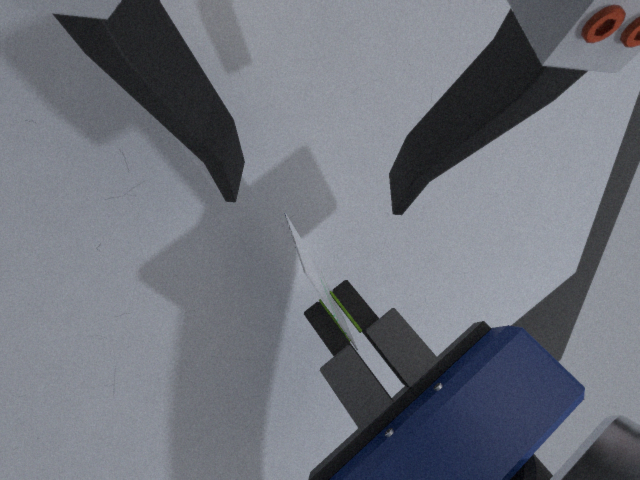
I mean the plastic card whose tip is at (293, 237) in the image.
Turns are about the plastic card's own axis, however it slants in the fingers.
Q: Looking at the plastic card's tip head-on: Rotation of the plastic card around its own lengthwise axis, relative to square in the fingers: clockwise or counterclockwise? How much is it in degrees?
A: 14 degrees clockwise
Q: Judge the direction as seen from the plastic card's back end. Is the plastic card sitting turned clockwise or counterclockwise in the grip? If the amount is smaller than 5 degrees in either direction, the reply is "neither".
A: counterclockwise
